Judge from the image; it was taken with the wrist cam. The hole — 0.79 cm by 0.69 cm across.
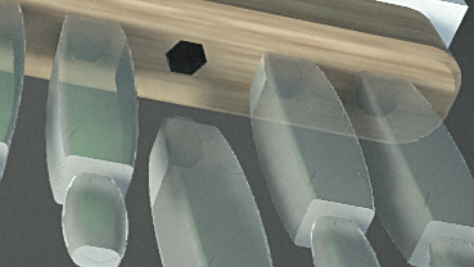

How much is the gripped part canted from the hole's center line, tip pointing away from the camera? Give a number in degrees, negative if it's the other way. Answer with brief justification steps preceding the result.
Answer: Tip at (178, 127)
30 mm back along its center line: (209, 234)
If it were straight, that would be at (197, 238)
The difference has a component of 2.2 px towards the camera
At about 4.89 px/mm, that's 2.2 / 4.89 = 0.4 mm
Its tail end leans asin(0.4 / 30) = 1° that way, so its tip points away from the camera
Answer: 1
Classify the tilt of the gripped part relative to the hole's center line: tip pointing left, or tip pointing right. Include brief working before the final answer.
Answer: Tip at (178, 127)
30 mm back along its center line: (209, 234)
If it were straight, that would be at (197, 238)
The difference has a component of 12.7 px right
At about 6.45 px/mm, that's 12.7 / 6.45 = 2.0 mm
Its tail end leans asin(2.0 / 30) = 4° that way, so its tip points left
Answer: Left
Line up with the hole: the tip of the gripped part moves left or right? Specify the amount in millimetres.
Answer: 3.6 mm right
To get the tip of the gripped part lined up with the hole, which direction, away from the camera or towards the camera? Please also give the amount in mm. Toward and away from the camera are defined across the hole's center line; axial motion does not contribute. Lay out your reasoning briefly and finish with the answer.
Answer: Tip at (178, 127), hole at (186, 58)
Gap along the axis ≈ 11.1 mm
Pushed straight in, it lands at (173, 93)
Its miss has a component of 32.5 px away from the camera
Scale that way ≈ 4.43 px/mm
Offset = 32.5 / 4.43 = 7.3 mm
Answer: 7.3 mm towards
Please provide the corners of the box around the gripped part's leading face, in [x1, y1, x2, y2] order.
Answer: [165, 116, 191, 137]
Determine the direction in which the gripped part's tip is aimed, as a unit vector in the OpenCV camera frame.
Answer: [-0.06, -0.47, 0.88]
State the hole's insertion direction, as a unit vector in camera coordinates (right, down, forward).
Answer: [0.00, -0.50, 0.87]
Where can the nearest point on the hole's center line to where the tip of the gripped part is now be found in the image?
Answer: (192, 90)
